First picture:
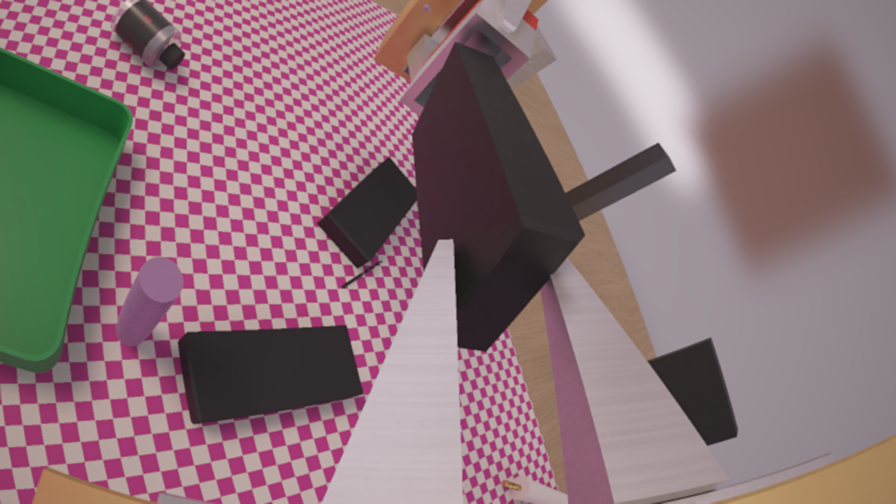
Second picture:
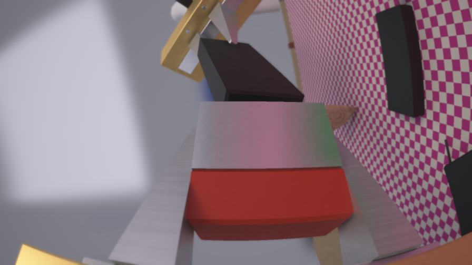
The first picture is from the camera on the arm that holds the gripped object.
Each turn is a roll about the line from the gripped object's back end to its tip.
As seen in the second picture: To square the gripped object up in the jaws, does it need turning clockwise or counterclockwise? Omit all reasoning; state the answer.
Clockwise
